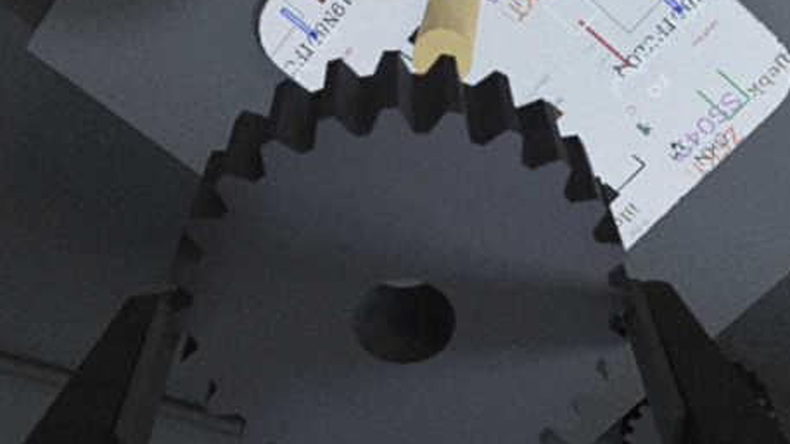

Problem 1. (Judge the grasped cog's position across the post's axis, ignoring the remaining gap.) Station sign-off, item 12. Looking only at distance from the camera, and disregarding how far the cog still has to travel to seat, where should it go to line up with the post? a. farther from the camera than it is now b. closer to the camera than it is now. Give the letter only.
b
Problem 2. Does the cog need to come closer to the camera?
Yes.
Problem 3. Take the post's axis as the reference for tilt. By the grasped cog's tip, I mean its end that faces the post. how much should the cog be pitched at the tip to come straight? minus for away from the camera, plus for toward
-2°
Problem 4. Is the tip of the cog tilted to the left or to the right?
The tip is tilted to the left.
